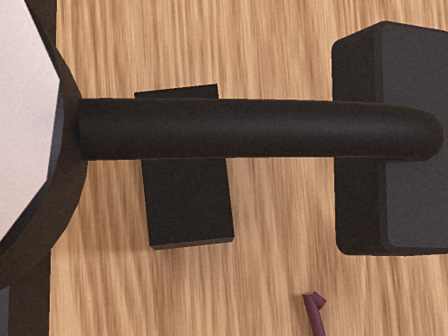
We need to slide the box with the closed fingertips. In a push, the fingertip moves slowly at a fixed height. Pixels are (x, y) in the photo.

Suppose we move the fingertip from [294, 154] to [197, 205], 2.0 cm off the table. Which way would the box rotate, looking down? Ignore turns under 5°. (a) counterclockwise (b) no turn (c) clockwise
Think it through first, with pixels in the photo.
In the photo, it goes mostly left.
The center of mass is at [184, 170].
The push's line passes below the center of mass.
Pushing left, below the center of mass, turns it clockwise.
Answer: c
